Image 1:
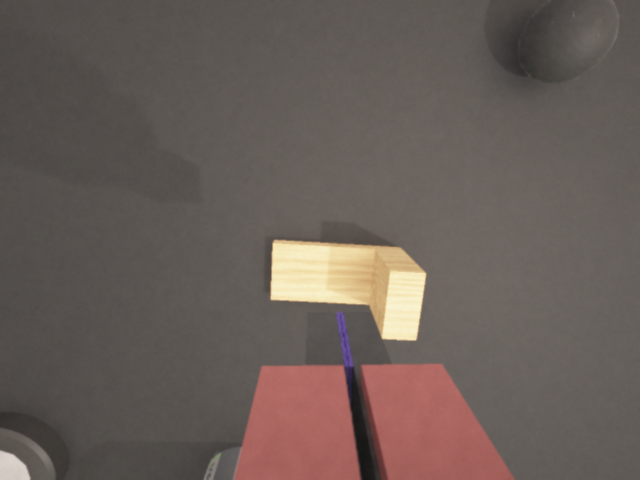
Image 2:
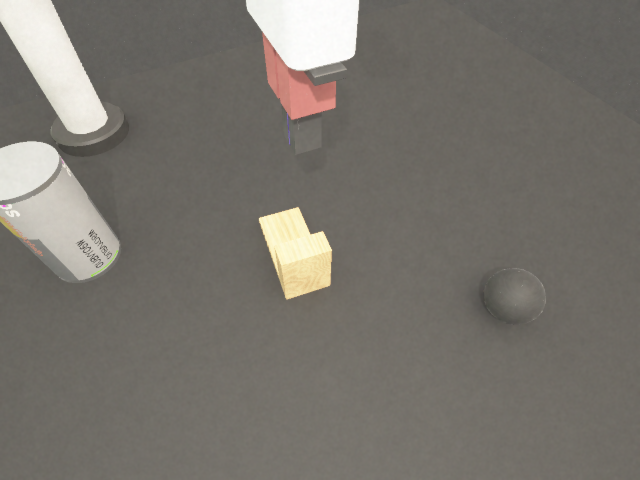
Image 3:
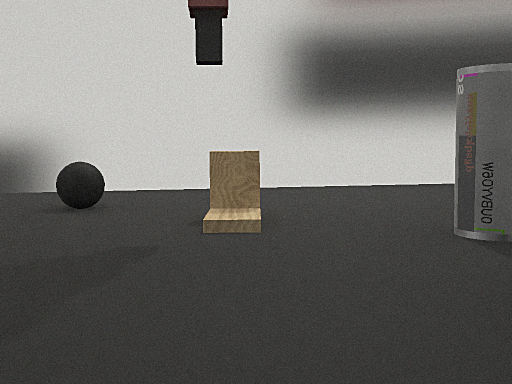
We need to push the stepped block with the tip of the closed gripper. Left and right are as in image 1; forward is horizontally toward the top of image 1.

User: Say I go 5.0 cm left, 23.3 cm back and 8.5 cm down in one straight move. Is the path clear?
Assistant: No
